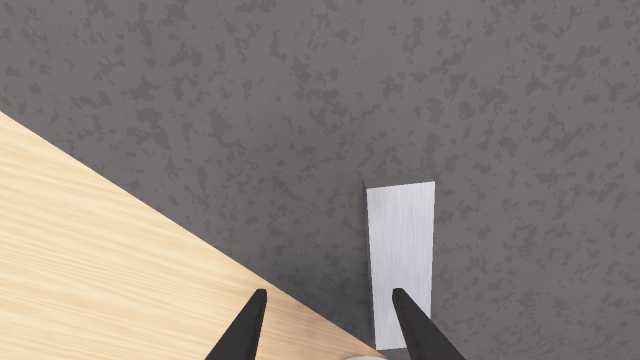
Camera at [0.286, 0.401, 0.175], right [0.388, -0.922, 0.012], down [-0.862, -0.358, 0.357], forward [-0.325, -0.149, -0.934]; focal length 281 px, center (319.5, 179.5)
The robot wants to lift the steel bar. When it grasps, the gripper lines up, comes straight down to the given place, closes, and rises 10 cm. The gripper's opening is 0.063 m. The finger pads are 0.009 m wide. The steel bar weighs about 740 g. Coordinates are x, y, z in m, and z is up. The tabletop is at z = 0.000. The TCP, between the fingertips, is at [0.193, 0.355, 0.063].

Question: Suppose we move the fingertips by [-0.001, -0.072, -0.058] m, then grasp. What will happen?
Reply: A finger hits the steel bar on the way in.

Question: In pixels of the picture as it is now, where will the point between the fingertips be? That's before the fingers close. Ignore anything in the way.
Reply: [415, 266]

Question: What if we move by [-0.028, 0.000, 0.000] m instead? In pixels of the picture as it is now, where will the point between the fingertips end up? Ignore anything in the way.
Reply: [309, 331]

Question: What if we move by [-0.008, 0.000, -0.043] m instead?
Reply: [322, 254]

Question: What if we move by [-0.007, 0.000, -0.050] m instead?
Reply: [322, 247]

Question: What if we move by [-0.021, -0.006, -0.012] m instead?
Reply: [324, 309]

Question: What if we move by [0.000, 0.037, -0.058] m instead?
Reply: [276, 214]

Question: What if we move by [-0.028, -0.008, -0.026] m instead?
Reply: [321, 299]

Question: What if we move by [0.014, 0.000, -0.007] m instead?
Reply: [340, 263]
